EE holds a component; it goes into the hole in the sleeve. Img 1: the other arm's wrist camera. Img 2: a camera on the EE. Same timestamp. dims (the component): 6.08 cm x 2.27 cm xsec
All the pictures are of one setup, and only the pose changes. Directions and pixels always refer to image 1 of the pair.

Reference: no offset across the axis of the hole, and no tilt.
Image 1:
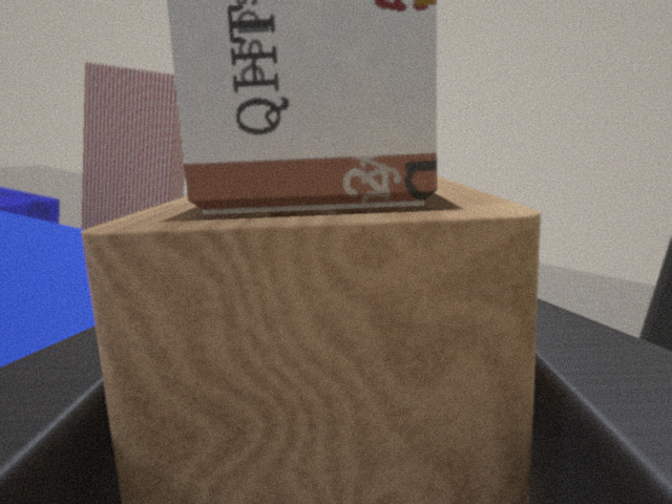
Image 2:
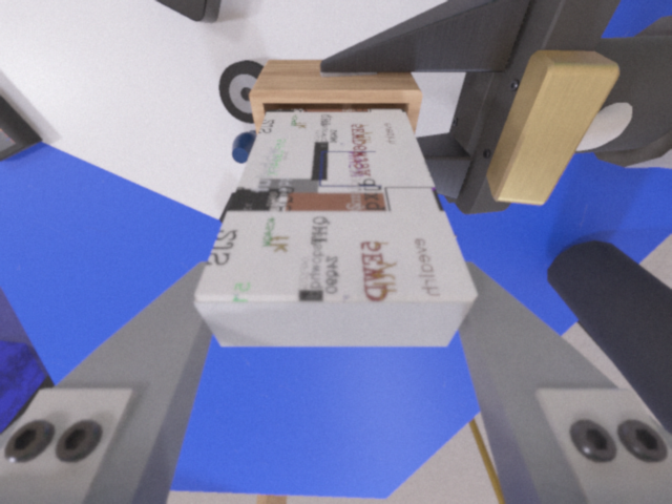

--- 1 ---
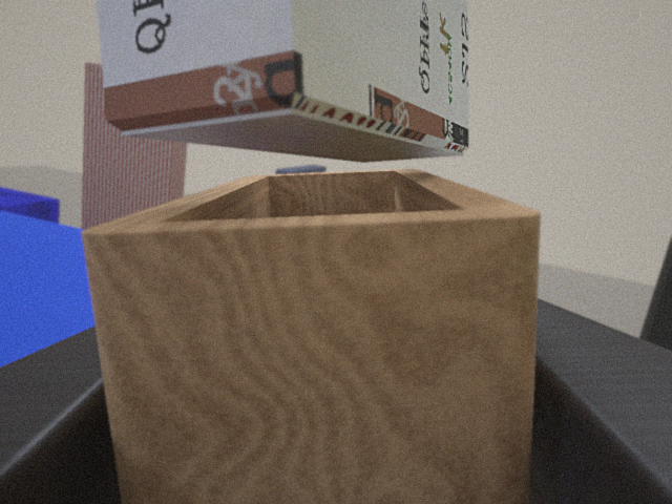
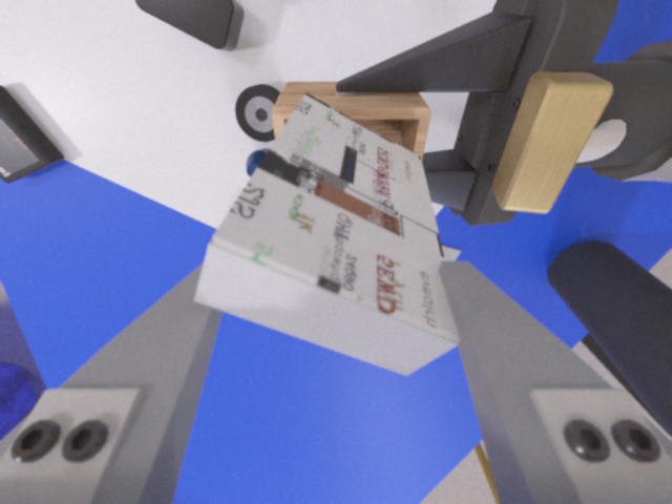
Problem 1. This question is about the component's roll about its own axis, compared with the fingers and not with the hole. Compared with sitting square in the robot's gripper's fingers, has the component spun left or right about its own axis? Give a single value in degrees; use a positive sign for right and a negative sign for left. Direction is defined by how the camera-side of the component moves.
-26
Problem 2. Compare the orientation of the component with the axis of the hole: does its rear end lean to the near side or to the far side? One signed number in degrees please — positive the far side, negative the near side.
6
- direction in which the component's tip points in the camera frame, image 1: [0.04, 0.99, 0.10]

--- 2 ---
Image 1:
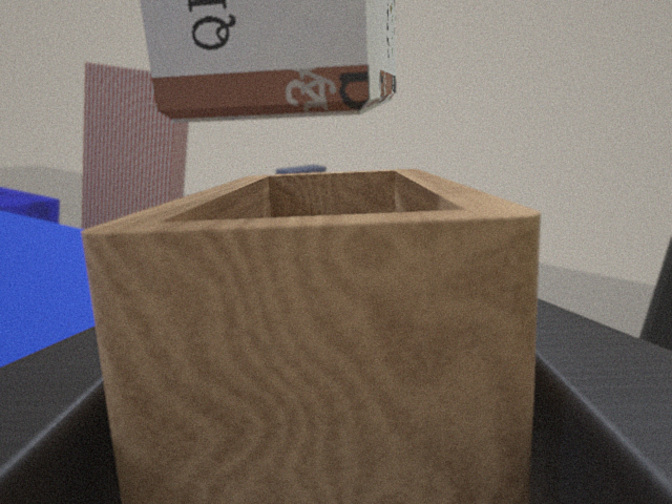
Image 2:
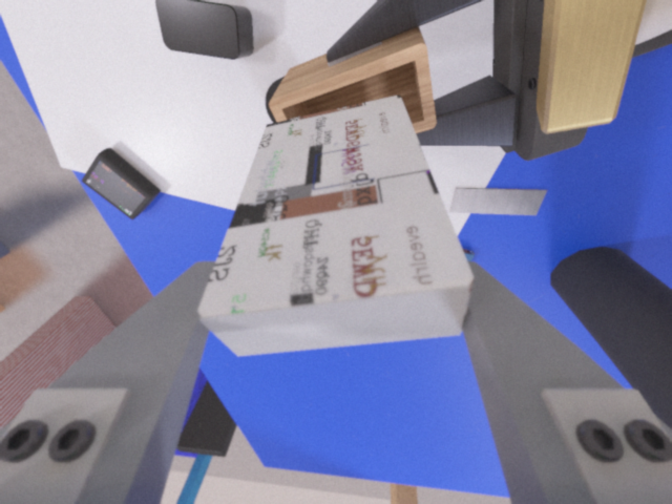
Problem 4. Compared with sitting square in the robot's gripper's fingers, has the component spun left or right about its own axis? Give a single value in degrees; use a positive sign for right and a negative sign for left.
12
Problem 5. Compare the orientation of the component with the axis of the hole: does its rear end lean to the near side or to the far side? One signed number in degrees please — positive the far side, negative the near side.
-6
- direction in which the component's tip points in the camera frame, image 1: [0.05, 0.95, 0.30]

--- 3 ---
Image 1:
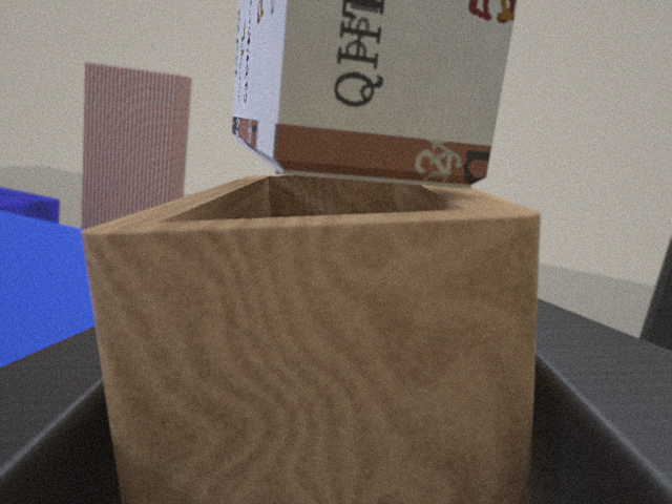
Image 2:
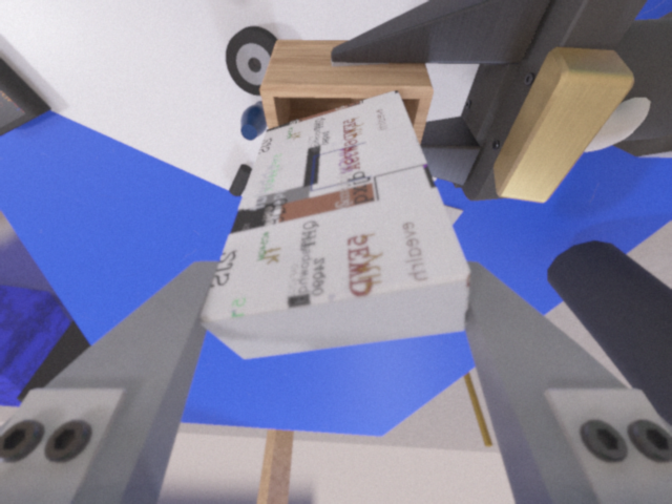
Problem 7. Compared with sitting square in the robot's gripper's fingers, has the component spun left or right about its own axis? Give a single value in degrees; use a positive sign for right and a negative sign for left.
16
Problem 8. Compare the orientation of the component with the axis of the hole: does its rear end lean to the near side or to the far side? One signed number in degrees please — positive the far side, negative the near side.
-2
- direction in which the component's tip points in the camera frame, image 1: [-0.10, 0.96, 0.24]
